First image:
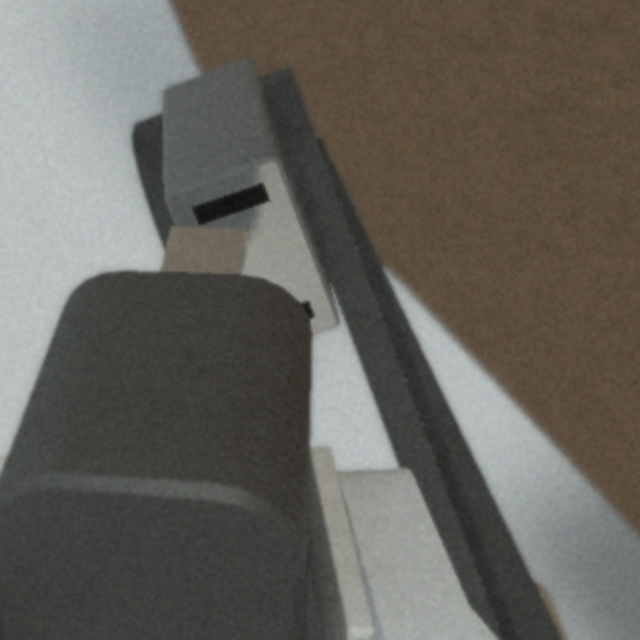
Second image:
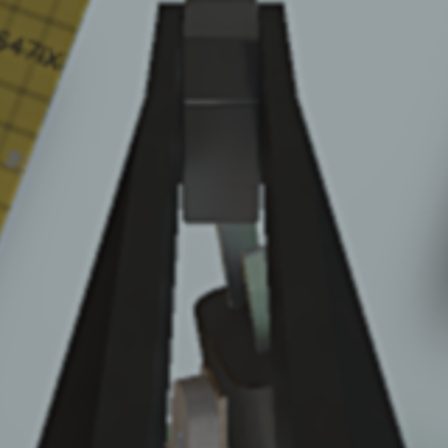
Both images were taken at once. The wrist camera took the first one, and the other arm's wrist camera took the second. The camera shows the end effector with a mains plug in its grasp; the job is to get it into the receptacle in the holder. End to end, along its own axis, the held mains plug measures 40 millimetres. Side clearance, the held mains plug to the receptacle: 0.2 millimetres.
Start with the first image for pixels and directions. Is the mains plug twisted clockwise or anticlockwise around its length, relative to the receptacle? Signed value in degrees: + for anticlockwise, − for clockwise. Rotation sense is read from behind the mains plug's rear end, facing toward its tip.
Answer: -19
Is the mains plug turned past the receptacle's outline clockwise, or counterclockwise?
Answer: clockwise
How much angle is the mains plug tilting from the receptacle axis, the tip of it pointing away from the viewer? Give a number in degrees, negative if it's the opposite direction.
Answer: -1
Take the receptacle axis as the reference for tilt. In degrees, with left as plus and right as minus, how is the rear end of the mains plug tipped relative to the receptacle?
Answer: +8°
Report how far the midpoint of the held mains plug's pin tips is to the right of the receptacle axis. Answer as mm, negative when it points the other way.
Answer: -4
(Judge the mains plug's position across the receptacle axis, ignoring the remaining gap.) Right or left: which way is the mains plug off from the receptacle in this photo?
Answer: It's off to the left.
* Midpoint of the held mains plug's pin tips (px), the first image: (210, 298)
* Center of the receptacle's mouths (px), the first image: (254, 263)
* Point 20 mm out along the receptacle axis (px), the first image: (276, 388)
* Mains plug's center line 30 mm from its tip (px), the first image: (167, 547)
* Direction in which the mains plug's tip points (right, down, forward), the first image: [0.18, -0.43, 0.89]
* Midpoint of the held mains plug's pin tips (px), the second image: (247, 226)
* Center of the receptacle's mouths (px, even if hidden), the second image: (221, 193)
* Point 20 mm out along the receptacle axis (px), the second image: (221, 309)
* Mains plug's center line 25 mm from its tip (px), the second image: (268, 363)
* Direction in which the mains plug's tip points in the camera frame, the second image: [-0.14, -0.94, -0.31]
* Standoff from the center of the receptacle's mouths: 7 mm
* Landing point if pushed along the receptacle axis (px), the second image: (247, 187)
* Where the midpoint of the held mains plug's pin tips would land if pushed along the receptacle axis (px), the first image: (207, 262)
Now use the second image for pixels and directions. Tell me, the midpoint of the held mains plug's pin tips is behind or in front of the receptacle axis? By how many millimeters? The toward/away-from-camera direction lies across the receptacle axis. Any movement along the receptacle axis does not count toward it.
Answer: Behind, 2 mm
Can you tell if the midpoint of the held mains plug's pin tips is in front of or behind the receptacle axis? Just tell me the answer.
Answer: Behind
